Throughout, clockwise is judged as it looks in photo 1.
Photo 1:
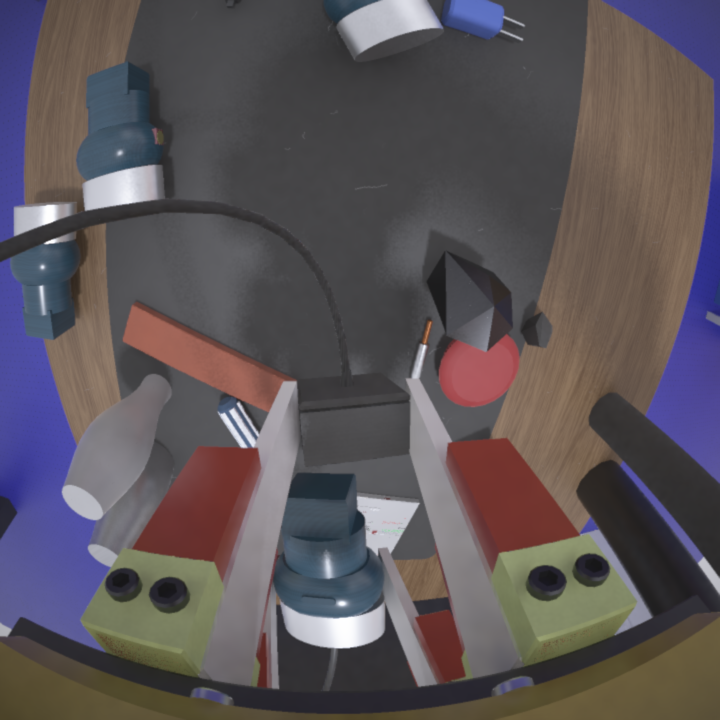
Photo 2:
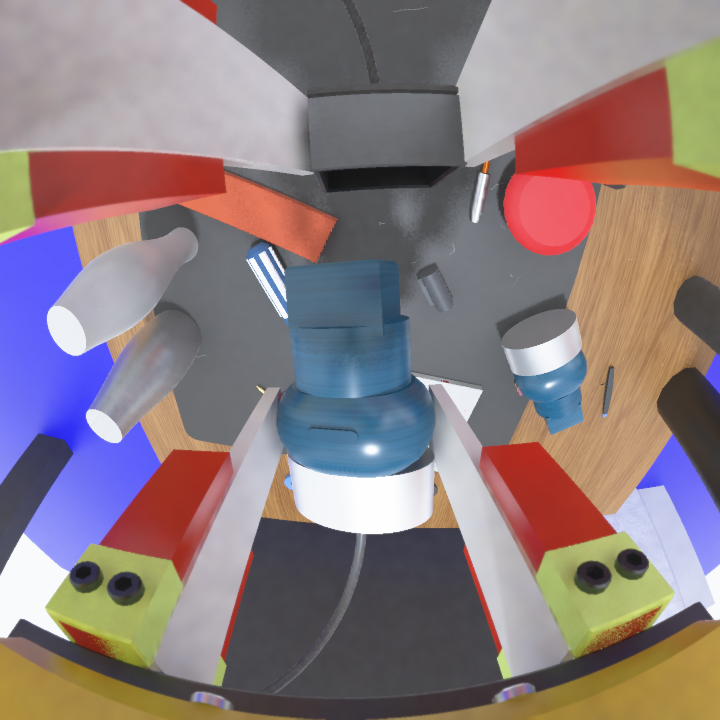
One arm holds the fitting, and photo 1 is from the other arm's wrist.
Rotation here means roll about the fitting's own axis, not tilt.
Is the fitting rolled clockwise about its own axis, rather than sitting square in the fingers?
Yes
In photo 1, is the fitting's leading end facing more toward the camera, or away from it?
Toward
